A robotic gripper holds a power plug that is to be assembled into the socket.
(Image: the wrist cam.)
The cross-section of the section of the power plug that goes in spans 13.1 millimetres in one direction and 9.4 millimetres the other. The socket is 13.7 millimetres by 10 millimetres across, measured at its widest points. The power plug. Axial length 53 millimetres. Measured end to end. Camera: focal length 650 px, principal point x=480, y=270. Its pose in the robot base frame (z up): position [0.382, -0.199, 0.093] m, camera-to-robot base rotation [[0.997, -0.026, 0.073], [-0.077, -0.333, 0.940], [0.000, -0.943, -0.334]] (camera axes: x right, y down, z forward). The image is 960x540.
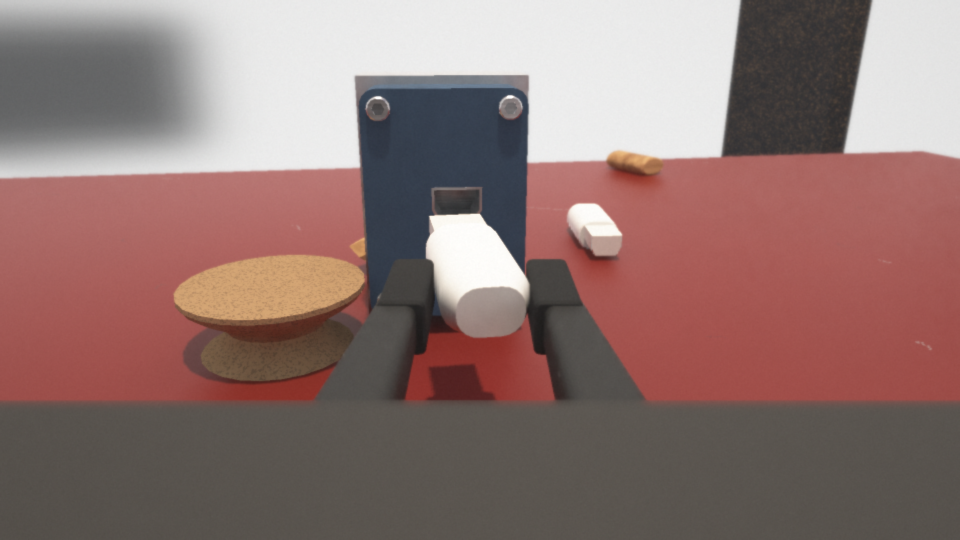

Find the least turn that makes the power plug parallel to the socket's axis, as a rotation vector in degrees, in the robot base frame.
[0, 0, -5]

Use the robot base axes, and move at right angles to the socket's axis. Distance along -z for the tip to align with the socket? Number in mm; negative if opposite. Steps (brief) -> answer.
Move right ≈ 1.9 mm, along [1.00, 0.00, 0.00]
Move toward the bottom of the picture ≈ 0.1 mm, along [0.00, 0.00, -1.00]
z: 1.9 × 0.0 + 0.1 × -1.0 = -0.1 mm
Answer: 0.1

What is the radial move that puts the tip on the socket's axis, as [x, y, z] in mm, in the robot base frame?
[1.9, 0.0, -0.1]

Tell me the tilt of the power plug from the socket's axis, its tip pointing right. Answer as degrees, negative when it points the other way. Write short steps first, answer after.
Tip at x=454, y=232
50 mm back along its center line: x=488, y=305
If it were straight, that would be at x=465, y=305
The difference has a component of 22.7 px right
At about 5.26 px/mm, that's 22.7 / 5.26 = 4.3 mm
Its back end leans asin(4.3 / 50) = 5° that way, so its tip points left
Answer: -5

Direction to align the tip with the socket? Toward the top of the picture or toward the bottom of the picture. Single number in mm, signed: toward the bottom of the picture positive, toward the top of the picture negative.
0.1

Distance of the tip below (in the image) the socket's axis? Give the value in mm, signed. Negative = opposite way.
-0.1
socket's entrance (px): x=457, y=206
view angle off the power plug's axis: 18°
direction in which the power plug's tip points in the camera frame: [-0.16, -0.33, 0.93]
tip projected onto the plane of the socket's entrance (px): x=450, y=205
